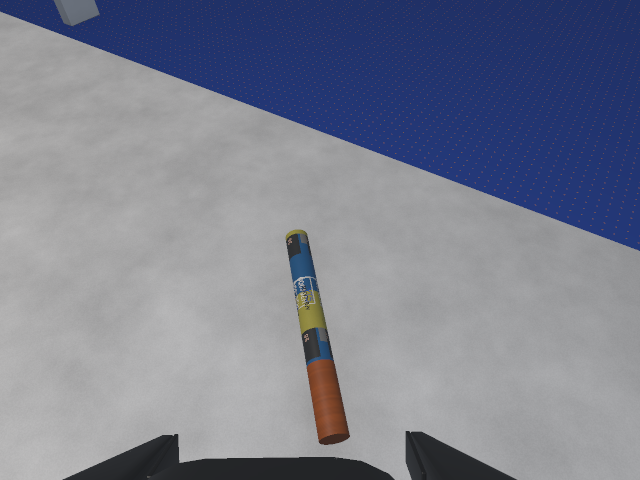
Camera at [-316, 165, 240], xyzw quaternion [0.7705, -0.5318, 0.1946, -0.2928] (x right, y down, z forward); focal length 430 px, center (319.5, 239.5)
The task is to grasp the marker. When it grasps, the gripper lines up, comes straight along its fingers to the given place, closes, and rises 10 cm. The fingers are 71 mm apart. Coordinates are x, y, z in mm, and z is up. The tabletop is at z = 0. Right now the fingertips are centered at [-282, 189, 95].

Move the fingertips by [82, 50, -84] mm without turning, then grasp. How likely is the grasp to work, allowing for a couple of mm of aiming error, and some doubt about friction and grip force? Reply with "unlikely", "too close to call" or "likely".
too close to call

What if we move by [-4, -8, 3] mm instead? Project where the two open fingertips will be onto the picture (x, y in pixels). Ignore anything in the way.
[192, 470] and [431, 467]

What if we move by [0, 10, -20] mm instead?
[168, 454] and [368, 452]
